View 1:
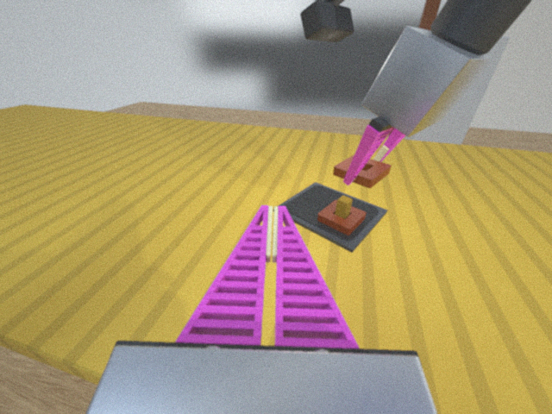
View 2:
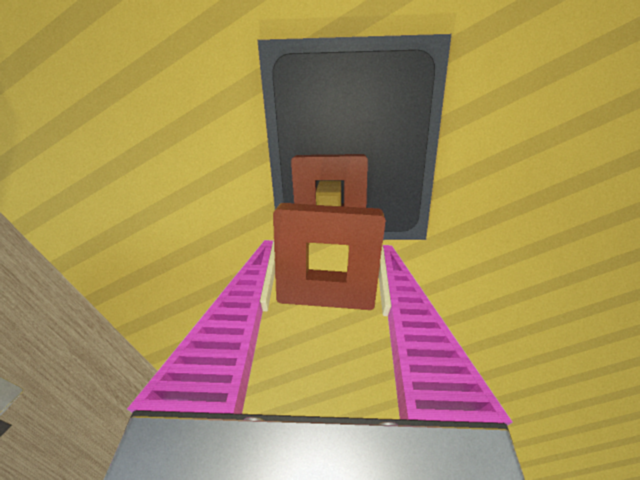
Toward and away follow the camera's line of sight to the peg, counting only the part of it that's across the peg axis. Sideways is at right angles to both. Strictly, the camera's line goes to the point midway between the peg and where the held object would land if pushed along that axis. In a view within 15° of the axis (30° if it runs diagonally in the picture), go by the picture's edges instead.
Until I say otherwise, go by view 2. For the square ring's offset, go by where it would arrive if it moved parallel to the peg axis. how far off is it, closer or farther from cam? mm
farther, 11.6 mm
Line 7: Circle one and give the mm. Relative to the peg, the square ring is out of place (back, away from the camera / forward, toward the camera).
Back, away from the camera, 11.6 mm
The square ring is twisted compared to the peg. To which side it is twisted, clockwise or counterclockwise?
Clockwise
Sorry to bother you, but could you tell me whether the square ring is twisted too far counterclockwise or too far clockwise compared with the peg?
Clockwise
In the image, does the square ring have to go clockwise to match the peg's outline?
No.
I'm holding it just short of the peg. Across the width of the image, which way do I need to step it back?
To the left.
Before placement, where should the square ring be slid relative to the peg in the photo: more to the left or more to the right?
It should be slid more to the left.
